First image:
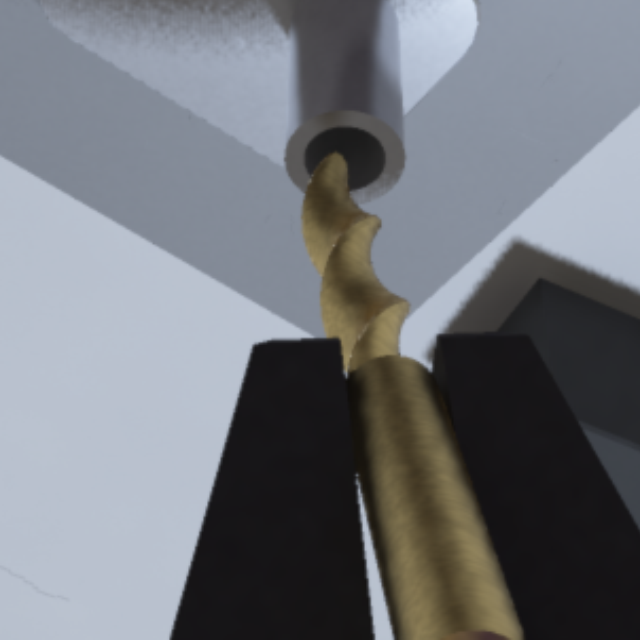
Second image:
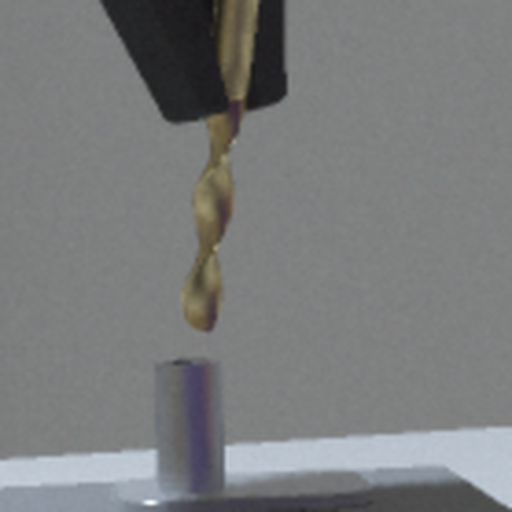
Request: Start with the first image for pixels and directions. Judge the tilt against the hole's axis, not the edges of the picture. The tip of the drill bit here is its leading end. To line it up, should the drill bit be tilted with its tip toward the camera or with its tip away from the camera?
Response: Tilt it 17.9° with its tip toward the camera.
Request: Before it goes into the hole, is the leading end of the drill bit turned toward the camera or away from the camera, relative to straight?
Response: away
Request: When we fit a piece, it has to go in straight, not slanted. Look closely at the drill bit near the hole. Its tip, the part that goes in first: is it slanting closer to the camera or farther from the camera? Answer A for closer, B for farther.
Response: B
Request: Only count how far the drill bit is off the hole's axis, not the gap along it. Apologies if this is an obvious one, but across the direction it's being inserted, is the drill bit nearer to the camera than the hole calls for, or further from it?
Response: nearer
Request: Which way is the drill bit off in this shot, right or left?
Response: It's off to the left.
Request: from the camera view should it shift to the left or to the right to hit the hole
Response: to the right
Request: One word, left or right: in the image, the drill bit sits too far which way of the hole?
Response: left
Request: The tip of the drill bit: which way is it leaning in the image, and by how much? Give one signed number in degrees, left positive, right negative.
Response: 6.0°
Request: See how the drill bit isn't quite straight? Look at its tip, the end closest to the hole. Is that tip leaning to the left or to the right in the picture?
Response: Left
